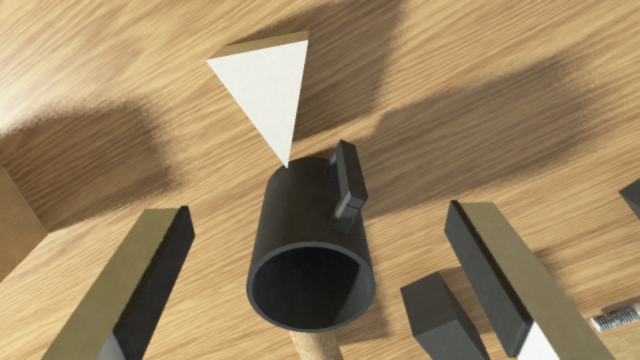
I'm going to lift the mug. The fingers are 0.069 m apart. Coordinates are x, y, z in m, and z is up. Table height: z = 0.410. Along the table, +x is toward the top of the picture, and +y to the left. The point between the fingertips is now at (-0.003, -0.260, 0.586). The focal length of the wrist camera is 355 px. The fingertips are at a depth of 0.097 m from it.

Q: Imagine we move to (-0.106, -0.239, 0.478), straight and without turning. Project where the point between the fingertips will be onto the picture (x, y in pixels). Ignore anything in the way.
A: (285, 245)

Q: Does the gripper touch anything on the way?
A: Yes

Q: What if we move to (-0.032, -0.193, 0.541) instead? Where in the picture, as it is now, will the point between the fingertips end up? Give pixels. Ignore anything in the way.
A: (158, 211)

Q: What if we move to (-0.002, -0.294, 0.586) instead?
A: (444, 215)
